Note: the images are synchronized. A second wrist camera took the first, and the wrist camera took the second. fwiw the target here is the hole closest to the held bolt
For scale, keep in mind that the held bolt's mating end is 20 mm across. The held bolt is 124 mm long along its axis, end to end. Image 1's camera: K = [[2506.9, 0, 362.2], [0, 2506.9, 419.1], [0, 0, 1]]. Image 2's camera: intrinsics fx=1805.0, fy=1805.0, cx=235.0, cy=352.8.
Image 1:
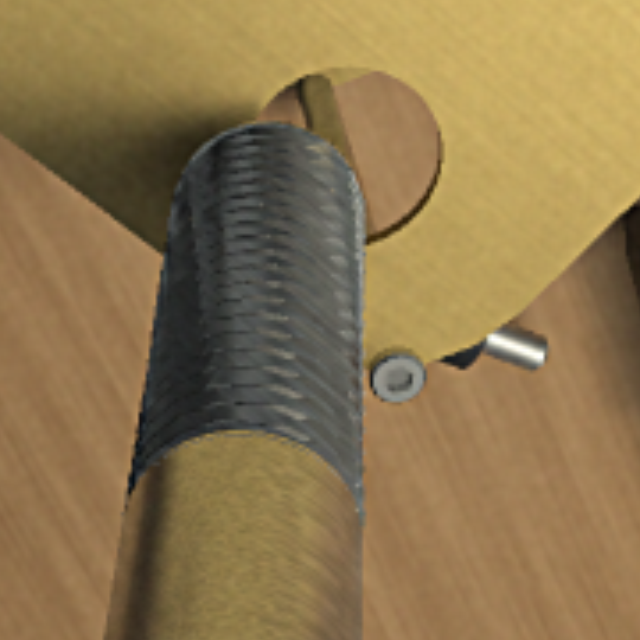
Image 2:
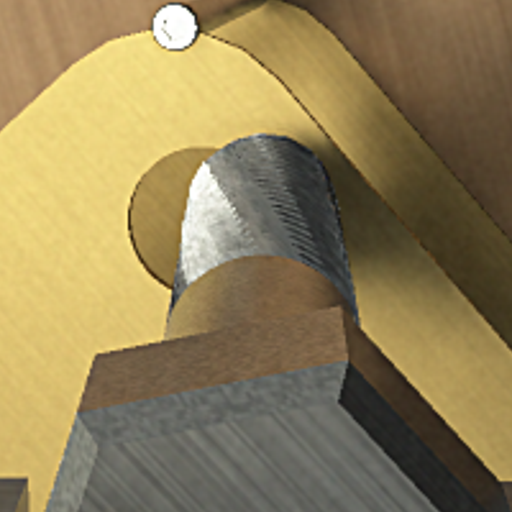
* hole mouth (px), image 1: (344, 159)
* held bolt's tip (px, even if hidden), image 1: (268, 205)
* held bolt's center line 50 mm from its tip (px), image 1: (249, 444)
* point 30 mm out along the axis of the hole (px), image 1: (384, 295)
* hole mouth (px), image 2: (203, 223)
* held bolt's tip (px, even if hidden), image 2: (263, 206)
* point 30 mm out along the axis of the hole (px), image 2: (162, 269)
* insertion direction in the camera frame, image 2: [0.14, -0.25, 0.96]
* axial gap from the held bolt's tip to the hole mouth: 2.2 mm
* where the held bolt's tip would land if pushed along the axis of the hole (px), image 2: (265, 203)
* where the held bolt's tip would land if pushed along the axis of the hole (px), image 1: (266, 196)

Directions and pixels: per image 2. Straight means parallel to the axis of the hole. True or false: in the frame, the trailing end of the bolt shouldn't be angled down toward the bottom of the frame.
True

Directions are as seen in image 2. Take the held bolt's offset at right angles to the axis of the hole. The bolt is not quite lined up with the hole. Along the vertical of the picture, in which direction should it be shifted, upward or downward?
Downward

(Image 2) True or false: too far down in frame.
False

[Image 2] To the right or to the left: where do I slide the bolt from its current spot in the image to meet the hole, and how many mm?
To the left, 8.4 mm

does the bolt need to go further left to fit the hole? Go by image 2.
yes

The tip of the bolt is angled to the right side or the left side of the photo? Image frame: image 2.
It is angled to the left side.

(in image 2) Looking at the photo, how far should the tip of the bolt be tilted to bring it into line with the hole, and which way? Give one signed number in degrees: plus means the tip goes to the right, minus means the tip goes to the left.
7°

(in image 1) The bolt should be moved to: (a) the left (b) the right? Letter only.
b

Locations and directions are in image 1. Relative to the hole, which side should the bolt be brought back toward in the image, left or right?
Right

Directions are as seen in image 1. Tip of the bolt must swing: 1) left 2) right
1

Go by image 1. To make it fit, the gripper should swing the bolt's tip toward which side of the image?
Left
